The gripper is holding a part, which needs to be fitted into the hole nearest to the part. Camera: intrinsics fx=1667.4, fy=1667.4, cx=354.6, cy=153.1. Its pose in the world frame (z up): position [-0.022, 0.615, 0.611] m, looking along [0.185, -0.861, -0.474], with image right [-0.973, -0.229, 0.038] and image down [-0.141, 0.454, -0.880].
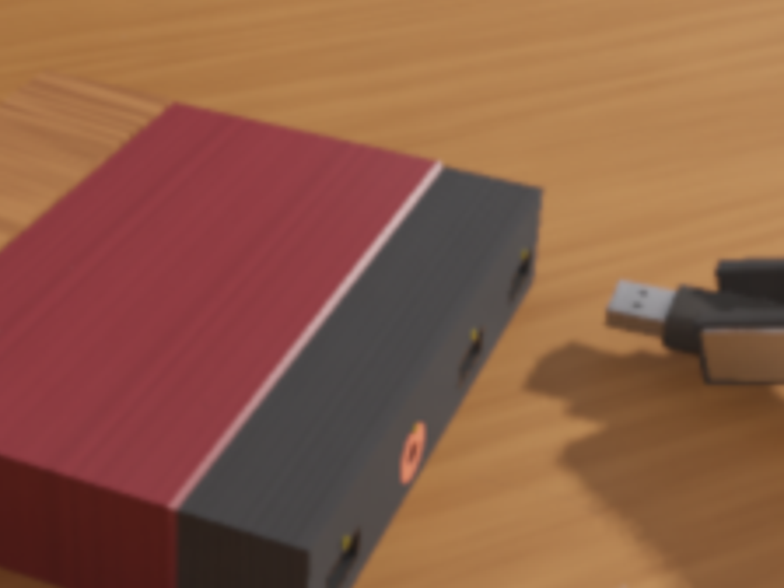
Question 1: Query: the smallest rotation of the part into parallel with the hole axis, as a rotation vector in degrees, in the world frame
[0, -2, -1]
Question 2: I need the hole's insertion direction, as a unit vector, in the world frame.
[0.99, -0.16, 0.00]
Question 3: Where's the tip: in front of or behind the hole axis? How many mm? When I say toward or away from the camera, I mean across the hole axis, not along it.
Can't tell exactly from this view: somewhere between 11.0 mm in front and 4.0 mm behind. I'd look again from closer, or from another side.
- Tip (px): (611, 303)
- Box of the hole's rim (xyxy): [510, 251, 530, 301]
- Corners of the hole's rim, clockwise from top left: (530, 251), (528, 271), (510, 301), (512, 280)
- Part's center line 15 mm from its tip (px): (685, 318)
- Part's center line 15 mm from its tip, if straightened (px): (685, 321)
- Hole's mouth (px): (520, 276)
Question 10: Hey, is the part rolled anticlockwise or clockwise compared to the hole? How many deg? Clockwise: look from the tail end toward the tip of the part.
Can't tell exactly from this view: probably between 20° clockwise and 8° anticlockwise. I'd look again from closer, or from another side.
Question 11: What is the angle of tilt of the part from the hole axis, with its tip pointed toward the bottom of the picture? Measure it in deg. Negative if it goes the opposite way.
2
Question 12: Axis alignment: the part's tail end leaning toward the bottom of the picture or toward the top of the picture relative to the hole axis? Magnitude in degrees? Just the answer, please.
Up, 2°
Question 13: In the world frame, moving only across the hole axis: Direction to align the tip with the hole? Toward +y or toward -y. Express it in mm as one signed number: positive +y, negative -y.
0.6
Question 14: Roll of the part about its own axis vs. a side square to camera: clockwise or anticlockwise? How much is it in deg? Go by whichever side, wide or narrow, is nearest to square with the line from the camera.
Hard to tell from this view: somewhere between 8° anticlockwise and 36° anticlockwise. A closer look or another angle would help.
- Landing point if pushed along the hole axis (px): (520, 280)
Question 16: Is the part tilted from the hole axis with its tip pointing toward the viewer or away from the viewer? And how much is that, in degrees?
0°
